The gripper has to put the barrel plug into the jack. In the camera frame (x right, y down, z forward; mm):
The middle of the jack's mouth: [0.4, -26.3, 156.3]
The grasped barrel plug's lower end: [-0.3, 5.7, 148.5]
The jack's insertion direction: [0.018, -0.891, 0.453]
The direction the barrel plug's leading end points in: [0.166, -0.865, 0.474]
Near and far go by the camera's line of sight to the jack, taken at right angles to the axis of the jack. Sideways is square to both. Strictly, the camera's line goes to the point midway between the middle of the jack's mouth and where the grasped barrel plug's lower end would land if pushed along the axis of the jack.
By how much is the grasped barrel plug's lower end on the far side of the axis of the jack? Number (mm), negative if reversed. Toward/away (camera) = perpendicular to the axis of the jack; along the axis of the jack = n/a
+7.5
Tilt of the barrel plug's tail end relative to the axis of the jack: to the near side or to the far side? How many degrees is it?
near side, 2°
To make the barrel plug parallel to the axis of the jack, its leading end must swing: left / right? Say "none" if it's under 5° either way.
left
